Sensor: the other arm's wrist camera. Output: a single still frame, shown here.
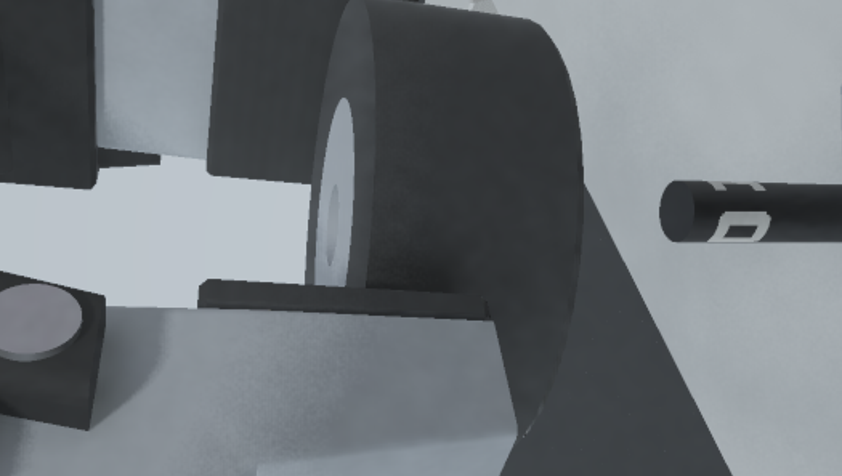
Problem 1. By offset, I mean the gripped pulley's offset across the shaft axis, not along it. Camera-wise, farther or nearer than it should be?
Farther

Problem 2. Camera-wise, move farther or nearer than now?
Nearer

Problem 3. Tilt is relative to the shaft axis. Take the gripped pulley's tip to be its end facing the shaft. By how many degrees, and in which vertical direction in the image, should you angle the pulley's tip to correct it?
4° up

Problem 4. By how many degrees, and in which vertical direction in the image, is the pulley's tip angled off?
4° down

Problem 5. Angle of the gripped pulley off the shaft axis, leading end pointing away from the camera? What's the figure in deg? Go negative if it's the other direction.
-5

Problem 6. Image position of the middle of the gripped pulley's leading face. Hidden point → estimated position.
(503, 238)

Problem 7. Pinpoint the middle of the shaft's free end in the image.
(676, 211)

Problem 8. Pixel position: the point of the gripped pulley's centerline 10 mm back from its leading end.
(389, 229)

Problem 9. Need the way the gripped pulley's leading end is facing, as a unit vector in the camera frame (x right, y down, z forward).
[0.96, 0.07, 0.27]

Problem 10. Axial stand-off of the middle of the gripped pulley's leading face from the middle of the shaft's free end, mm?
15.9 mm

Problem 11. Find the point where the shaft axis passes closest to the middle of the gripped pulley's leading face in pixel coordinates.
(514, 208)

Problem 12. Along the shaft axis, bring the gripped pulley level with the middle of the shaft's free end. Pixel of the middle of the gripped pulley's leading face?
(662, 239)

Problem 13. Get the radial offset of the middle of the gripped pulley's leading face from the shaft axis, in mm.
3.4
